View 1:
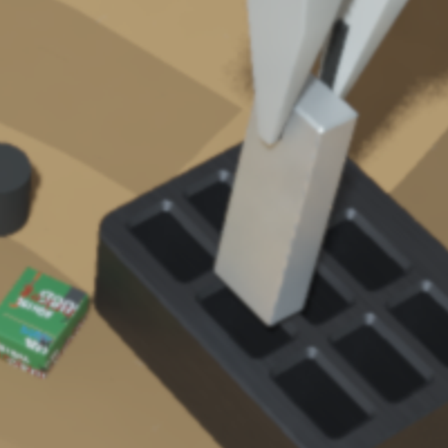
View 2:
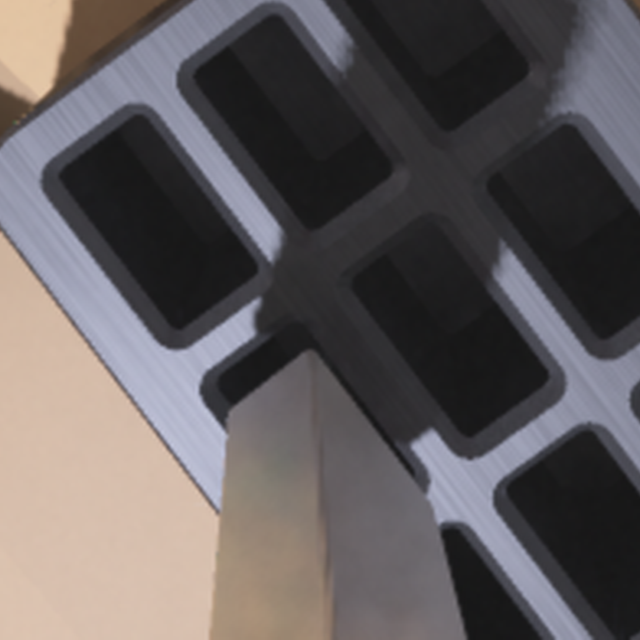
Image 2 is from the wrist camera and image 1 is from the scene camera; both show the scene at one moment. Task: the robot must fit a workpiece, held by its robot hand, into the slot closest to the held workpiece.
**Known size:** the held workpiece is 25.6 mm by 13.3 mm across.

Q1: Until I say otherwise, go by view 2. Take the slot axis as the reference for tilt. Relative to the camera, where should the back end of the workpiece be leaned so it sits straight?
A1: Away from the camera
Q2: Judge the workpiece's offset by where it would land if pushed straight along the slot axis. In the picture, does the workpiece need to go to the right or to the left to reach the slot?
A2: It needs to go to the left.
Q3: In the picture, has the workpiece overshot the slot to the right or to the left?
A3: It has overshot to the right.
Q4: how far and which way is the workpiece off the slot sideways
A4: 2.2 mm right
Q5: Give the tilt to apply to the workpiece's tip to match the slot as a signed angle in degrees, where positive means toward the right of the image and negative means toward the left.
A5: +4°
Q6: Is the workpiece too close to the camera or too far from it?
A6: Too close
